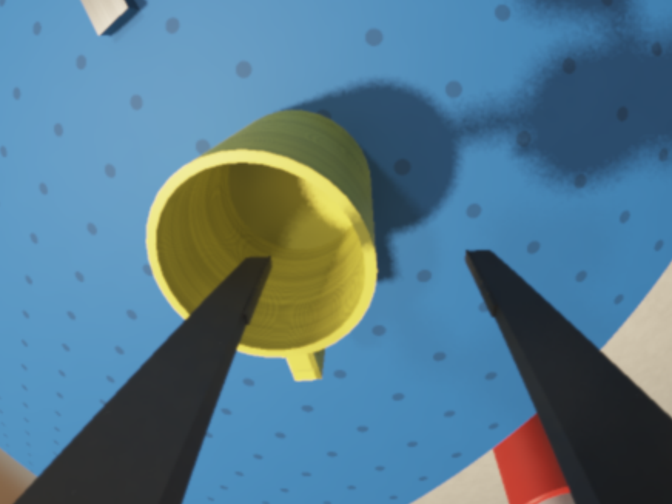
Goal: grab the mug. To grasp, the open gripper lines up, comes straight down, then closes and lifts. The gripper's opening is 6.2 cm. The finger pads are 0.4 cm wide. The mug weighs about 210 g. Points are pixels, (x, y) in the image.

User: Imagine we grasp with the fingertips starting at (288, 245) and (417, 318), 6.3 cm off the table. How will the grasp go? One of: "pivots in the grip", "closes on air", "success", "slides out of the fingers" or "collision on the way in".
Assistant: success
